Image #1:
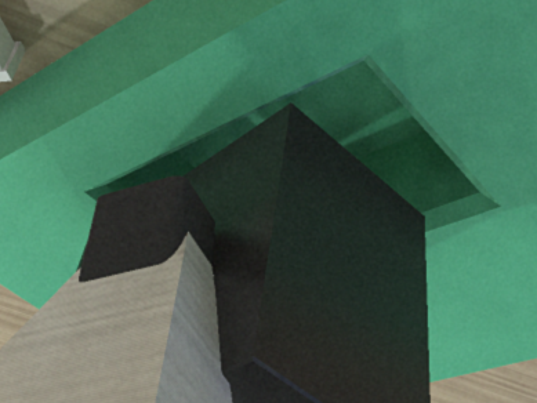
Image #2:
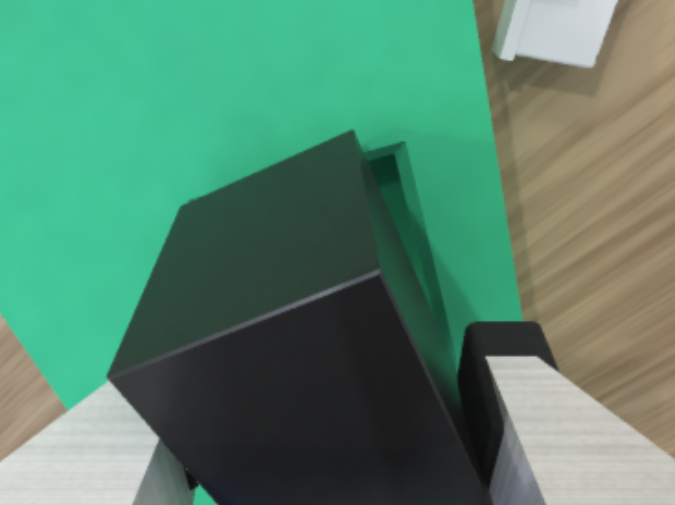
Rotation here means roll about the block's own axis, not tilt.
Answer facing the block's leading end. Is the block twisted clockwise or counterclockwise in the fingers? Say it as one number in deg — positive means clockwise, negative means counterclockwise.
24
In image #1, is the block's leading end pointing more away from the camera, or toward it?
away
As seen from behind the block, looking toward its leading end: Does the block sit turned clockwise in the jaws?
no
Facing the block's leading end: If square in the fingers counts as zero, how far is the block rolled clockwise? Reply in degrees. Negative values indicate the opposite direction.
24
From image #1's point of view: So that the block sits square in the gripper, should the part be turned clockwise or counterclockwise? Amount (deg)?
24° clockwise
